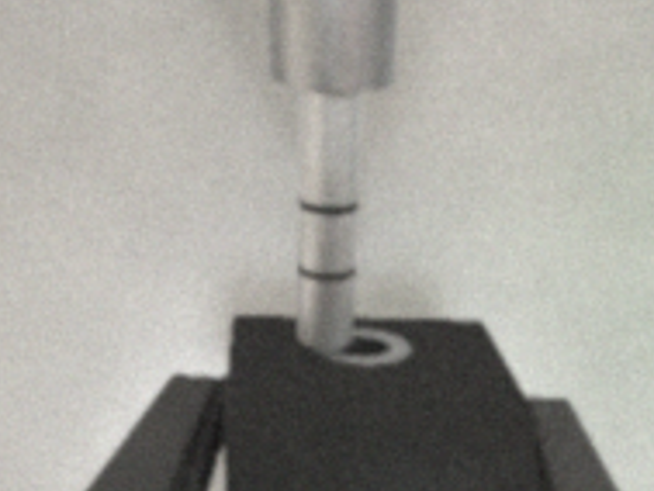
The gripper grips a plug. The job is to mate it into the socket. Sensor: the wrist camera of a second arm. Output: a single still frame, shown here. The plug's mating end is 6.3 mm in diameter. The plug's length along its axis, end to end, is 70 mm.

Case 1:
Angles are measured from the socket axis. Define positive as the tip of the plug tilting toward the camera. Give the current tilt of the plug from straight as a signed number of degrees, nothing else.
-6
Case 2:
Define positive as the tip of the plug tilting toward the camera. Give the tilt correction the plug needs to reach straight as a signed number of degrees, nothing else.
6
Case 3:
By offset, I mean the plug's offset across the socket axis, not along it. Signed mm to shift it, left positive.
-4.2 mm
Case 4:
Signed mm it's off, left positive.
4.2 mm
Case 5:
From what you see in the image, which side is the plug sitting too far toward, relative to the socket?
The left
